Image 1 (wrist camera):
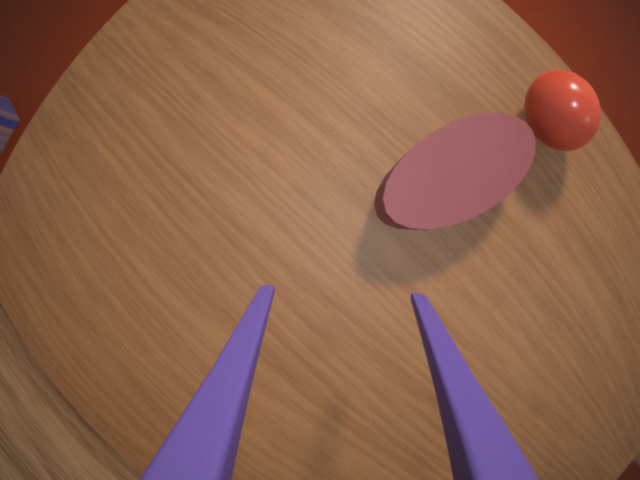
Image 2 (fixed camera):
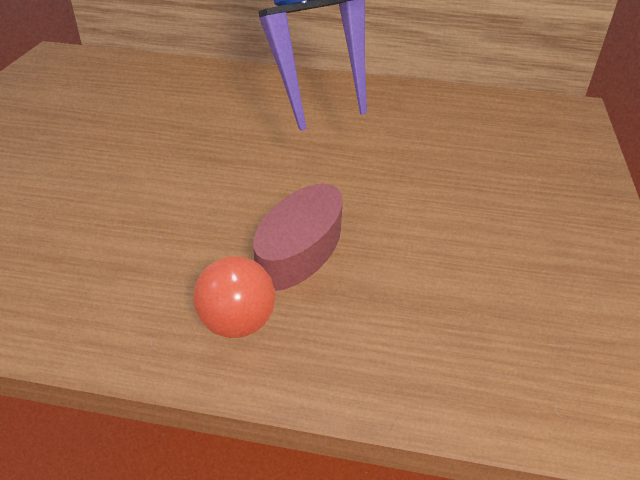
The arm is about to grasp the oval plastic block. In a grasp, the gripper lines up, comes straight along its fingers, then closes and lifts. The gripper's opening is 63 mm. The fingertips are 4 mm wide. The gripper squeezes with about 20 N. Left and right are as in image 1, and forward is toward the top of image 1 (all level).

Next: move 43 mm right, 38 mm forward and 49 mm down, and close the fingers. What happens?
A finger hits the oval plastic block on the way in.

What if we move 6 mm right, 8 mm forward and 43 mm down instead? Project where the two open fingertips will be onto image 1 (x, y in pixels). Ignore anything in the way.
(295, 262) and (402, 268)

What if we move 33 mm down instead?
(284, 278) and (396, 285)

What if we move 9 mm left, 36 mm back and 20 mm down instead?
(266, 346) and (382, 353)

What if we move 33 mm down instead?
(284, 278) and (396, 284)

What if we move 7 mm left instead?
(260, 288) and (397, 296)

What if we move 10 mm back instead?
(275, 309) and (409, 316)

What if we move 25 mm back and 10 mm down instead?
(278, 334) and (403, 340)

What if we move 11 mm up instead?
(270, 293) and (416, 300)
